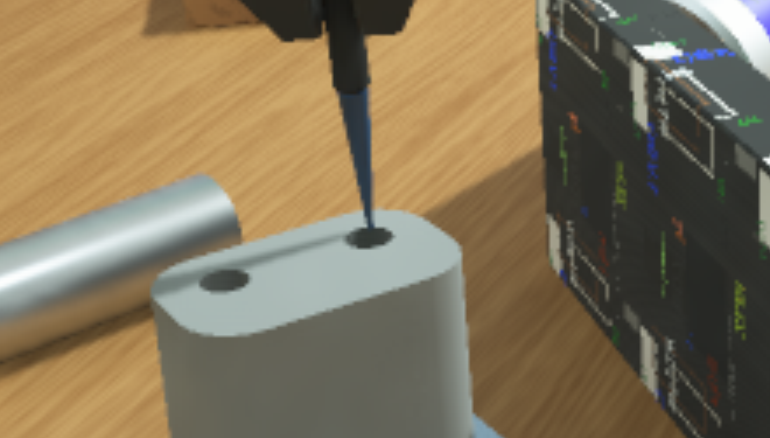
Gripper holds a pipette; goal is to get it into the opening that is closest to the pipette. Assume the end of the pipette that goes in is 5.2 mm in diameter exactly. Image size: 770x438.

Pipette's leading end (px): [370, 227]
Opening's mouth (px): [368, 237]
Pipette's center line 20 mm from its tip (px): [355, 113]
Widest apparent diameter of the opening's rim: 49 px
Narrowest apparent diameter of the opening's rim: 21 px
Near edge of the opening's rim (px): [369, 248]
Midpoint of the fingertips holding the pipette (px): [343, 22]
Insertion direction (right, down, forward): [0.08, 0.93, 0.35]
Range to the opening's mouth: 32.1 cm
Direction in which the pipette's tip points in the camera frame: [0.12, 0.94, 0.33]
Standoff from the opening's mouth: 0.2 mm
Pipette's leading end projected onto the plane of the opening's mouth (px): [370, 228]
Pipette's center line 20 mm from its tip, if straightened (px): [360, 114]
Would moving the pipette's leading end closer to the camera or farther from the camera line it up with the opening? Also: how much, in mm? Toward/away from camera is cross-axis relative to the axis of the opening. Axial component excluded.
3.3 mm closer
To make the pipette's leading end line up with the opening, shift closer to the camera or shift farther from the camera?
Closer
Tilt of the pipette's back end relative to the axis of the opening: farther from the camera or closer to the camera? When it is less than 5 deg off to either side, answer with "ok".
ok
